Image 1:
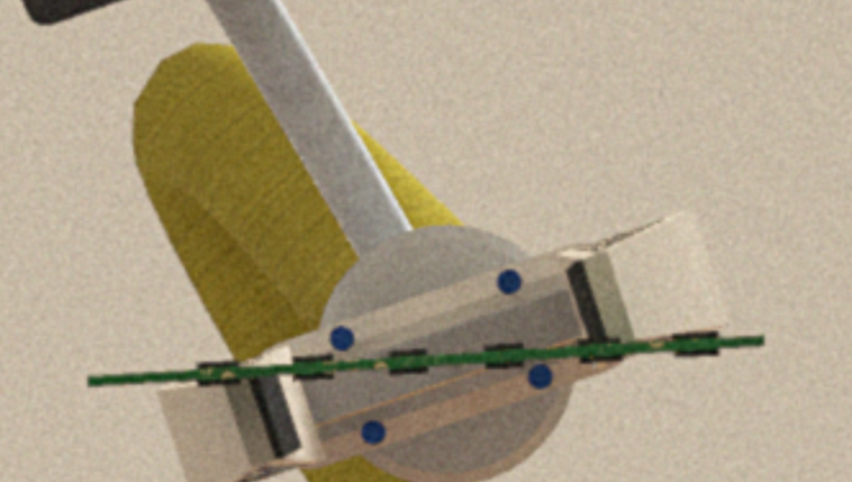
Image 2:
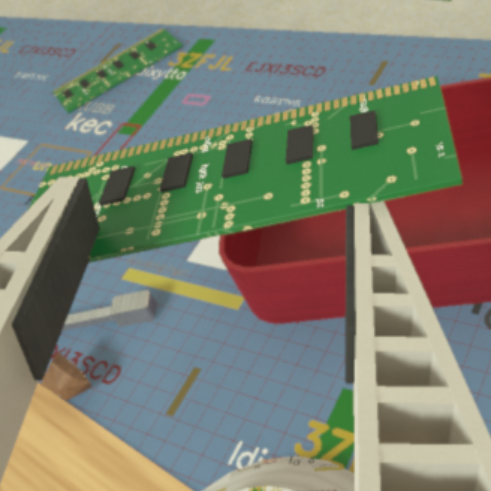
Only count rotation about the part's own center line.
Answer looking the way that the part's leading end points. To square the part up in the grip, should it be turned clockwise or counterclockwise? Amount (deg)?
clockwise, 15.2°
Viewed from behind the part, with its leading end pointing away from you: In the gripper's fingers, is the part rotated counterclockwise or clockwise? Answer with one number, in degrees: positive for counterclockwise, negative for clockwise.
+15.2
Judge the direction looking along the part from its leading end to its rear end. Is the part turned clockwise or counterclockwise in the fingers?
clockwise
